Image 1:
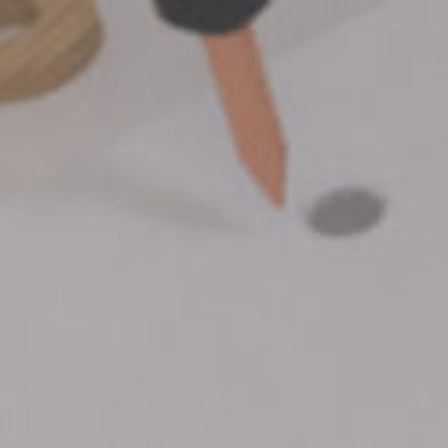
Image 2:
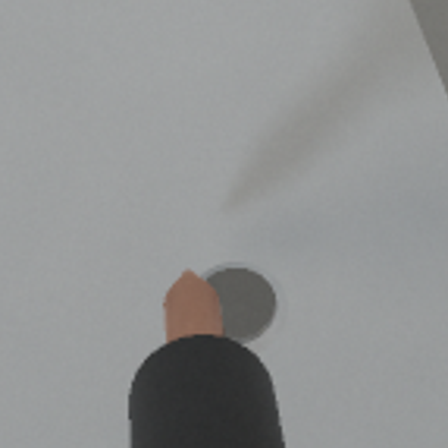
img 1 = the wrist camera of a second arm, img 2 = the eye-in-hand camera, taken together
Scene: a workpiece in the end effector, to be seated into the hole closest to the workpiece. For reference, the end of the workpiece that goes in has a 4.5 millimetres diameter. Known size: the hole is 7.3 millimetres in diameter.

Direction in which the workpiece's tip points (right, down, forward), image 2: [-0.01, -0.34, 0.94]
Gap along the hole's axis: 5.3 mm
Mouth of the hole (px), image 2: (235, 310)
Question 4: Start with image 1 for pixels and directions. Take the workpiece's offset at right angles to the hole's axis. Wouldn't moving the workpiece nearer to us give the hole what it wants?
No
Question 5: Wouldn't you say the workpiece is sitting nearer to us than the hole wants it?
Yes
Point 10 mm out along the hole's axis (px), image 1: (323, 125)
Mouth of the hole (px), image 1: (343, 205)
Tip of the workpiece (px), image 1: (279, 207)
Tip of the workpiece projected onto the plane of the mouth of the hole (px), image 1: (291, 248)
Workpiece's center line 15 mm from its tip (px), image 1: (241, 79)
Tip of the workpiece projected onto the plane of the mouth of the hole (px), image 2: (186, 249)
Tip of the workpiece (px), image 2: (188, 272)
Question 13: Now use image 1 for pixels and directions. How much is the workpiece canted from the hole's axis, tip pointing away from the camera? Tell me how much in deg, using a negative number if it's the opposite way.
0
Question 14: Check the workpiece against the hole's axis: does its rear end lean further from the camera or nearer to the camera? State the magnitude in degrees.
0°
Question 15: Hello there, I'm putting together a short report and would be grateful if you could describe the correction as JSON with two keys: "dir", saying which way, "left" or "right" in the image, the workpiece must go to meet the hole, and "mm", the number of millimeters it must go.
{"dir": "right", "mm": 5.9}
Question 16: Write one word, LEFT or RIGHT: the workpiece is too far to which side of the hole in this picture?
LEFT
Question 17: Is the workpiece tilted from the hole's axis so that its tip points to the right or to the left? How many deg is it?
1° right
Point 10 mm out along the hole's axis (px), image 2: (243, 360)
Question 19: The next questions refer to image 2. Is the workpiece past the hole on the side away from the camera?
No
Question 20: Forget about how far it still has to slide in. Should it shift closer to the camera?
No
